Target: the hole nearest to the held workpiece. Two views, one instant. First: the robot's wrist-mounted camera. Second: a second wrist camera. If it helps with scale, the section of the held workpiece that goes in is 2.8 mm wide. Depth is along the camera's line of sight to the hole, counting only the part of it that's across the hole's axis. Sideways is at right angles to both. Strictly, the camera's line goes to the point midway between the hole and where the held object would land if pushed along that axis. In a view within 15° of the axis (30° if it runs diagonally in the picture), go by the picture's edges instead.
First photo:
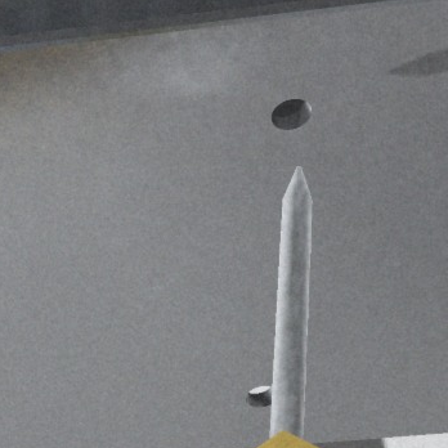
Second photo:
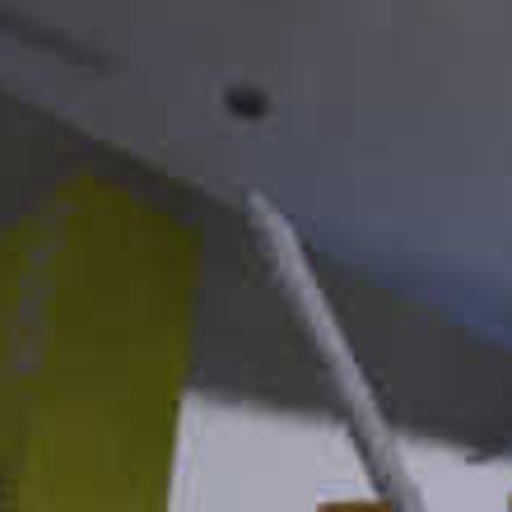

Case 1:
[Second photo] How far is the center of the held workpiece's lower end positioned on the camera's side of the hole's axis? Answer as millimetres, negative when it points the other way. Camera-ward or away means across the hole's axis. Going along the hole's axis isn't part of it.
-1

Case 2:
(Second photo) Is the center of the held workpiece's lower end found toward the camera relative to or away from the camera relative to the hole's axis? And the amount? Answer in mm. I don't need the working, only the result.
away, 1 mm

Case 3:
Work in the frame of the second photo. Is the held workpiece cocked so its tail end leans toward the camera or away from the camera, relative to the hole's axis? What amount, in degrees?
toward, 6°

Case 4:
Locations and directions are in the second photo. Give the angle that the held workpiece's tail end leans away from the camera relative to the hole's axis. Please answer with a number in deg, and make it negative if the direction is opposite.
-6

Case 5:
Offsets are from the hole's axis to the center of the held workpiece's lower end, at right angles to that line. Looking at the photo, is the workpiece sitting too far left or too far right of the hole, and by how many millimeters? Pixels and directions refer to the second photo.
Too far right, 1 mm

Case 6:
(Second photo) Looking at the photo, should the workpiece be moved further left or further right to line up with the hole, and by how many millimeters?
Further left, 1 mm

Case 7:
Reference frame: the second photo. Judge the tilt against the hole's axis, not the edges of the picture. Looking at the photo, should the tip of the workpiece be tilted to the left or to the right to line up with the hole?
To the right.

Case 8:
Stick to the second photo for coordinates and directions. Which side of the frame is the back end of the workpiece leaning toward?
Right

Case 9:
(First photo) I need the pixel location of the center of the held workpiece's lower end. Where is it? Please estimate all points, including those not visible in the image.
(299, 166)

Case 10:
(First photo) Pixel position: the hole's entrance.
(291, 114)

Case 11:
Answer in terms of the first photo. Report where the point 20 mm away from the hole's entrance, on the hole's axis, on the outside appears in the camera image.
(356, 242)

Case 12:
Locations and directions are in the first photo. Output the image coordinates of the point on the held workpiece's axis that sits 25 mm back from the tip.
(288, 396)

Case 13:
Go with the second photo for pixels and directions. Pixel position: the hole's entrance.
(247, 101)

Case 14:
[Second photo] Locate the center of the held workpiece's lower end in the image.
(254, 195)

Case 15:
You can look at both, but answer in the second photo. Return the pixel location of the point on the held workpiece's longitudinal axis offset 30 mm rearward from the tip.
(392, 483)

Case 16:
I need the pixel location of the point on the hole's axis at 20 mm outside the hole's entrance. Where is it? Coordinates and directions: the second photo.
(225, 289)

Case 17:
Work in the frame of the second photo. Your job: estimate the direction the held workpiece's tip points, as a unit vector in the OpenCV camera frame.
[-0.41, -0.74, 0.53]

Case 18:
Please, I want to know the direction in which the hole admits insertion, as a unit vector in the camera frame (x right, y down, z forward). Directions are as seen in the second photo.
[0.00, -0.82, 0.57]

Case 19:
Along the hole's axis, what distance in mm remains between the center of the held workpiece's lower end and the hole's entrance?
9 mm

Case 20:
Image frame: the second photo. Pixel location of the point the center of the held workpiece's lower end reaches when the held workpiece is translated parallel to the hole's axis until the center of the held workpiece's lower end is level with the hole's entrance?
(263, 115)

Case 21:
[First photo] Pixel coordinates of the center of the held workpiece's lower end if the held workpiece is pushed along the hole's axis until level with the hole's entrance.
(272, 113)

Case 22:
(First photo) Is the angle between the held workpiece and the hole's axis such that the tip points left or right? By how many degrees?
right, 22°

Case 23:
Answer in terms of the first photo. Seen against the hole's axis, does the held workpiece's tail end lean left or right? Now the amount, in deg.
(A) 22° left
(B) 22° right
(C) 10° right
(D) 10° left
A

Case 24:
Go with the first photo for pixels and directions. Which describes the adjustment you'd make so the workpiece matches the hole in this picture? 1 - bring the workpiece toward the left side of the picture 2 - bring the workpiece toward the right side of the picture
2

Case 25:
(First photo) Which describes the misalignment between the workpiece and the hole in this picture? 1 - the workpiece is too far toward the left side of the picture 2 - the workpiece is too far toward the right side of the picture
1
